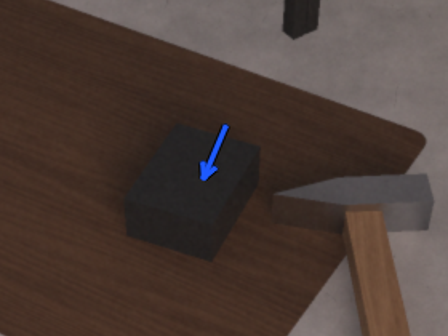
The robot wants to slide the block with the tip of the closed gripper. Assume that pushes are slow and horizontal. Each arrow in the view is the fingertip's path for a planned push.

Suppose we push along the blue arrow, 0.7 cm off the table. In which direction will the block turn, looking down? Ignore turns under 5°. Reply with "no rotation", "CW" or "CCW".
no rotation
